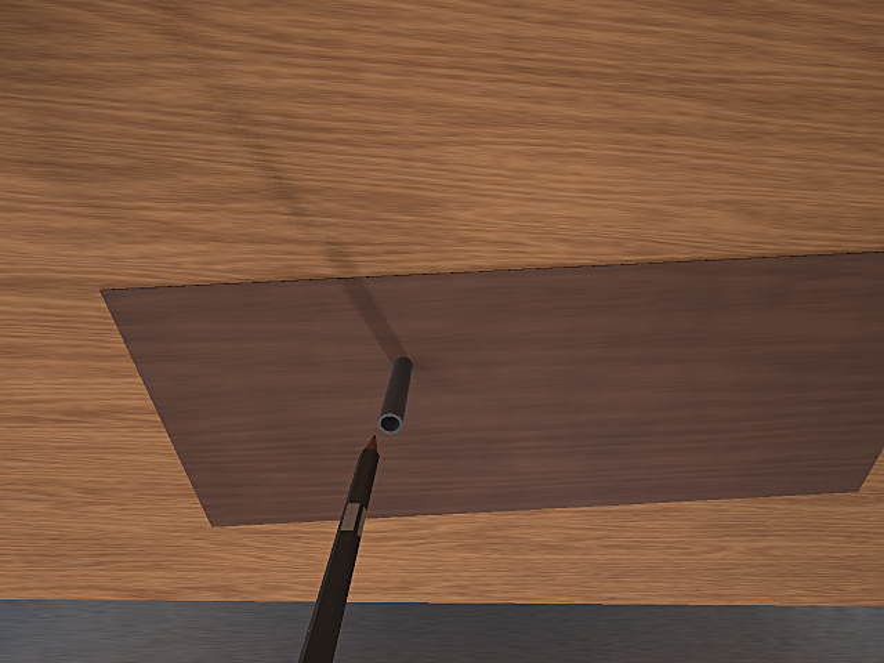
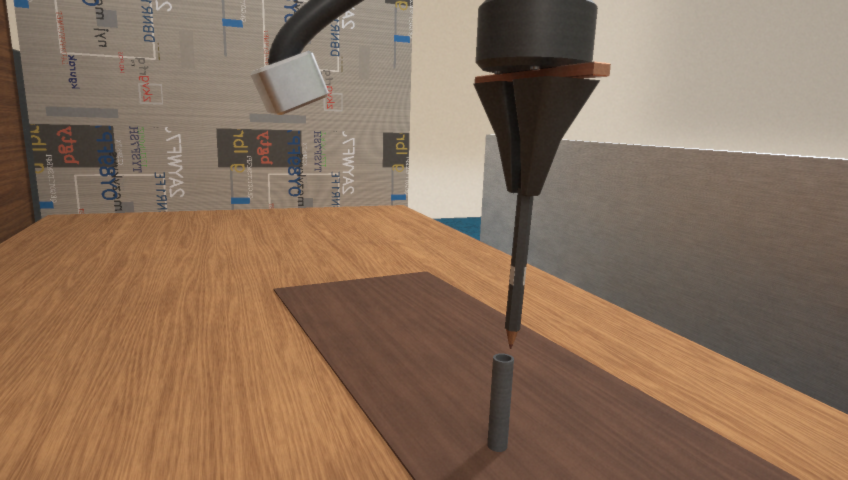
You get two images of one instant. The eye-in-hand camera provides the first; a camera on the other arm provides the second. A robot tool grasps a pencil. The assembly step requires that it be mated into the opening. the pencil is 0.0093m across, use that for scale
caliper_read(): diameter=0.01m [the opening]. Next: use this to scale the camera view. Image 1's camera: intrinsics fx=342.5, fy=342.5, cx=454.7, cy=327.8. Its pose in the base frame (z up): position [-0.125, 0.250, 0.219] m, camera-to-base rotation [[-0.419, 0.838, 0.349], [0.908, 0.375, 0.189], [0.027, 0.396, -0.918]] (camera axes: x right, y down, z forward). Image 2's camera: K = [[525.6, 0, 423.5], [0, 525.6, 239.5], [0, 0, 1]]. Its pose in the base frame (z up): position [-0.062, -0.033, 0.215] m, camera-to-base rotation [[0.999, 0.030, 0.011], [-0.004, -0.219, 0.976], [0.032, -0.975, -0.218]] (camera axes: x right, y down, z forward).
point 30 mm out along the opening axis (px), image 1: (380, 467)
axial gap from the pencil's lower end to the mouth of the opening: 9.0 mm
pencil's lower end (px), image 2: (510, 348)
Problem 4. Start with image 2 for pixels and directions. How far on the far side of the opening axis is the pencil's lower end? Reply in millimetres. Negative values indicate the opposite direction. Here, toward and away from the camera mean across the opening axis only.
-5.2
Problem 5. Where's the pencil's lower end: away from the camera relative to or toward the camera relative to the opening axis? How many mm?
toward, 5.2 mm
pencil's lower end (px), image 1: (374, 435)
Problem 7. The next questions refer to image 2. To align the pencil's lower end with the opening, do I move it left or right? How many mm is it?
left, 3.8 mm
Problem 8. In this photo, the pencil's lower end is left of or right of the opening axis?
right
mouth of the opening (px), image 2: (503, 357)
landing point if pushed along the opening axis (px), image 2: (509, 362)
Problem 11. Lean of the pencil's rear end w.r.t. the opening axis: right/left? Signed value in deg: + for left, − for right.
-1
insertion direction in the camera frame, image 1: [-0.03, -0.40, 0.92]
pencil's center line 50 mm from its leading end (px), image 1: (349, 531)
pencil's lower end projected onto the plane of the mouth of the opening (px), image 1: (377, 424)
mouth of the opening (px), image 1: (390, 423)
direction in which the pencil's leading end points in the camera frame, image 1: [-0.03, -0.42, 0.91]
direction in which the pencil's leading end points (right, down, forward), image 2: [-0.06, 0.98, 0.21]
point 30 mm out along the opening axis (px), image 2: (506, 312)
